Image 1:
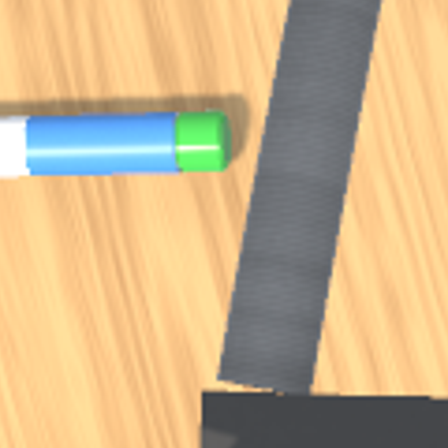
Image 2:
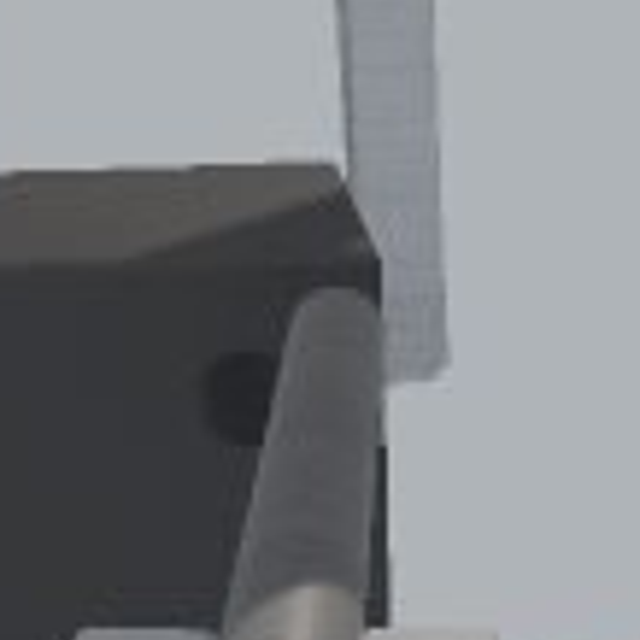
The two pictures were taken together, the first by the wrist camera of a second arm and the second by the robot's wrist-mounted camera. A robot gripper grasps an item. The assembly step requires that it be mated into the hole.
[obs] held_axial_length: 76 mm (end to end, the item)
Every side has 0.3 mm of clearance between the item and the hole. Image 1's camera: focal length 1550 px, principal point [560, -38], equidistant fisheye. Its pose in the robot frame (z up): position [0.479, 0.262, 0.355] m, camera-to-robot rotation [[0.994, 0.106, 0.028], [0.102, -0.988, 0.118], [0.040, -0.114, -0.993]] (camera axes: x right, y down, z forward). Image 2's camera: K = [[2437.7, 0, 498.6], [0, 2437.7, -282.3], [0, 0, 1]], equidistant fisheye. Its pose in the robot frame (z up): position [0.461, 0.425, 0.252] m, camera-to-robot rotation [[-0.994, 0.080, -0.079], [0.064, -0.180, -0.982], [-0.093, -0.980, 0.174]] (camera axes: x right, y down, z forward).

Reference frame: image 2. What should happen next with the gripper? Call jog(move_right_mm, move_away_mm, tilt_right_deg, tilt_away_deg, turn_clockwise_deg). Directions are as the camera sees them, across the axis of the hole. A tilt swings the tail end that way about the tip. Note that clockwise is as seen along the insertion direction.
jog(-8.0, 3.2, 8, 4, 0)
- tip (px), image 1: [263, 388]
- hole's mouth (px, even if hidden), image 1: [363, 404]
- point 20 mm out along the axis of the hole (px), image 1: [370, 155]
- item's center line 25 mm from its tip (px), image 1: [321, 70]
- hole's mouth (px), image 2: [246, 398]
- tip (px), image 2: [338, 333]
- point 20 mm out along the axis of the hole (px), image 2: [268, 492]
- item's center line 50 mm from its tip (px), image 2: [302, 570]
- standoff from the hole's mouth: 0.6 mm
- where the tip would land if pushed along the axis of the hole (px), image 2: [337, 330]
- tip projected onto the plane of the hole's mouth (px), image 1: [263, 397]

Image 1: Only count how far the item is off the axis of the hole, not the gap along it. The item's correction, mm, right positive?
7.7 mm
